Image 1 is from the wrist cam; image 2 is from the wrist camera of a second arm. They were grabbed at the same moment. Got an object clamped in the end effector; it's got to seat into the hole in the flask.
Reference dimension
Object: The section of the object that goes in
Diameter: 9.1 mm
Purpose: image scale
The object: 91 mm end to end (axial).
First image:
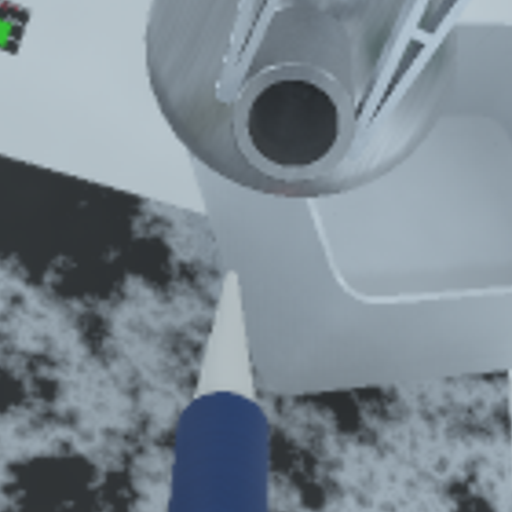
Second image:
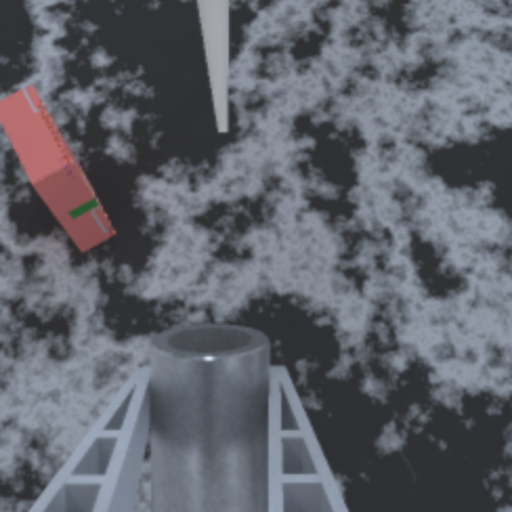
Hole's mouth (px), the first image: (293, 123)
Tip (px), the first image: (231, 276)
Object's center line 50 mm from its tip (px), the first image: (221, 459)
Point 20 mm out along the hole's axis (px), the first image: (289, 160)
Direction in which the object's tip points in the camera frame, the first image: [-0.04, -0.36, 0.93]
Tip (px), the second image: (223, 132)
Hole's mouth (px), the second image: (209, 339)
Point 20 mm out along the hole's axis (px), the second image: (208, 230)
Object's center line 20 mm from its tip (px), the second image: (215, 31)
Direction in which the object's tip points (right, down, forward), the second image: [0.08, 1.00, -0.02]
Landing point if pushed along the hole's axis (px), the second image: (224, 317)
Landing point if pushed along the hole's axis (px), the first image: (246, 194)
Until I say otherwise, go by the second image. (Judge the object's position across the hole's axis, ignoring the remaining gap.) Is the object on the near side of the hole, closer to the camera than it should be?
No
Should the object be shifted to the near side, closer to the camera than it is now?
Yes
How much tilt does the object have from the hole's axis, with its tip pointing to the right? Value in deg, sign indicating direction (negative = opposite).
4
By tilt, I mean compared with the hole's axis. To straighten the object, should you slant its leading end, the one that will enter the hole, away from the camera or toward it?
away
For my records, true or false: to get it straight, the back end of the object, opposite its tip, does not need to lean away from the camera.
True
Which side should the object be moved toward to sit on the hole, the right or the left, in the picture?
left
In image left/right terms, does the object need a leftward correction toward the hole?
Yes
